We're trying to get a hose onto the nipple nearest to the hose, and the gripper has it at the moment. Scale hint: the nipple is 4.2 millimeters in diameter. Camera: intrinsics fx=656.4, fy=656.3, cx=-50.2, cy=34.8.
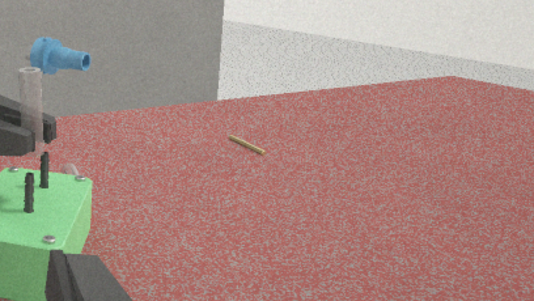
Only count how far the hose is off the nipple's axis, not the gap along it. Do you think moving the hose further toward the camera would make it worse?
No
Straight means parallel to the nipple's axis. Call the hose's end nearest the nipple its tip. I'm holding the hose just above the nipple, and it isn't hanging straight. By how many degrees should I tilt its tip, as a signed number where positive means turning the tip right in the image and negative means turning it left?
-4°
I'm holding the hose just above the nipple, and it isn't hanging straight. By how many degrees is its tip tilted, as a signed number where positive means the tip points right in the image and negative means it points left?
4°
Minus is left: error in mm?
1.2 mm
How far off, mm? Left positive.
-1.2 mm
